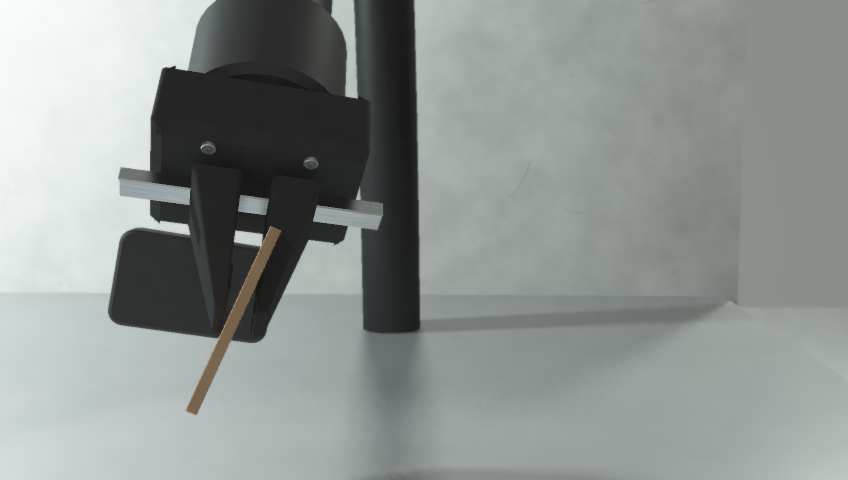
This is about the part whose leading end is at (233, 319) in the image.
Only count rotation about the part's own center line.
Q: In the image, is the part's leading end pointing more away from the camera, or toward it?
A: Toward

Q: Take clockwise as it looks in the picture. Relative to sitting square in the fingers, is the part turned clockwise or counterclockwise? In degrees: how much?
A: 17 deg clockwise

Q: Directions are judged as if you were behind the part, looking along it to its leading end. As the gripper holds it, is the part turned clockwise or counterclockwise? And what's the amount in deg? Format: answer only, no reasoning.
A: 17 deg counterclockwise
